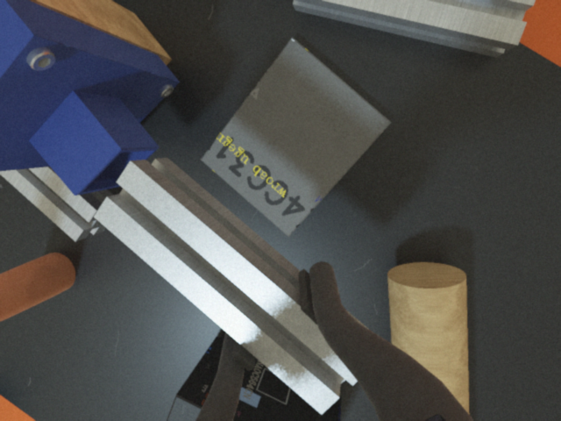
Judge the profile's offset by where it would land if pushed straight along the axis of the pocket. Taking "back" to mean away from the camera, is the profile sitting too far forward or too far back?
too far forward

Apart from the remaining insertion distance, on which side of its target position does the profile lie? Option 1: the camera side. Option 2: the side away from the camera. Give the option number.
1

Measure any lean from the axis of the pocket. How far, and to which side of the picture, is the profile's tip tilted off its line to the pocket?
9° to the left

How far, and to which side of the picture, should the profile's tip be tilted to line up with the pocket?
9° to the right

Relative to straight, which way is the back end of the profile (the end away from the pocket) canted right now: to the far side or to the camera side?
Camera side
